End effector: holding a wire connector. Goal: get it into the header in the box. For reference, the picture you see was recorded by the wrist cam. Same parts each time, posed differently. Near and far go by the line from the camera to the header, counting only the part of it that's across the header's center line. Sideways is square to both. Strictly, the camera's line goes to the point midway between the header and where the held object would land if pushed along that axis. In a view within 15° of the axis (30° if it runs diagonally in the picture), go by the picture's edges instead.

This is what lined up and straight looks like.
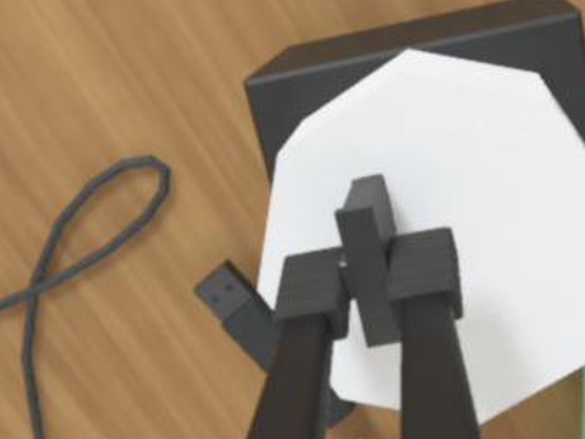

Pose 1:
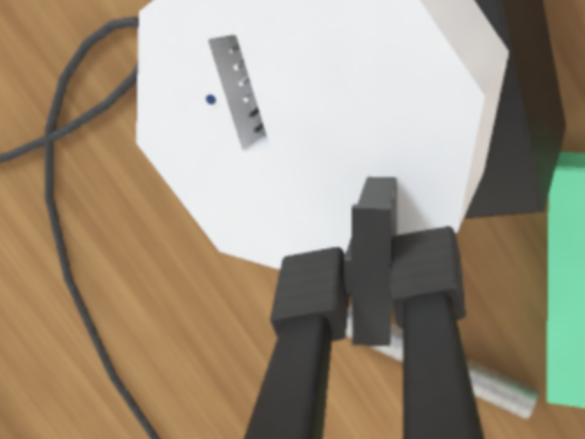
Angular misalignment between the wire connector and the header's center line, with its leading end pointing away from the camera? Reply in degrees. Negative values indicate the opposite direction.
14

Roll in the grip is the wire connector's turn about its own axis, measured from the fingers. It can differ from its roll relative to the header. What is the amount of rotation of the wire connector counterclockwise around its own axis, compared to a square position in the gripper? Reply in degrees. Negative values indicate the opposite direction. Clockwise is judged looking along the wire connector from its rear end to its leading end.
-13

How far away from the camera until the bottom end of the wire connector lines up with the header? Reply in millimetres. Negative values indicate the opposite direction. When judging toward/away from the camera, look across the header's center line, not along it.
-0.4

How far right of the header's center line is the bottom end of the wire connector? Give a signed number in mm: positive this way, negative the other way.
34.4
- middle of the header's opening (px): (239, 94)

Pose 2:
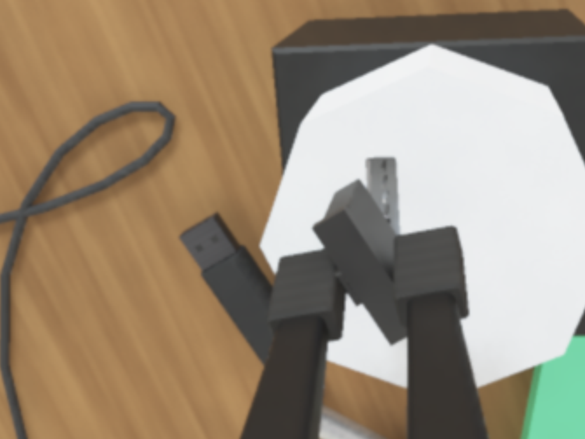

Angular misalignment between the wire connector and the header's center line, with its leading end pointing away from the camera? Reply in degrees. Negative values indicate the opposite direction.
1

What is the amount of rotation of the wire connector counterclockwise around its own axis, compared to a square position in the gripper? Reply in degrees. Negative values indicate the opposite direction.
20

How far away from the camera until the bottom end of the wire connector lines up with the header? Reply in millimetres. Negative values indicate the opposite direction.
-0.1

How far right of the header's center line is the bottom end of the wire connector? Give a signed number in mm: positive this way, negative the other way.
0.1
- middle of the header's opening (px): (383, 211)
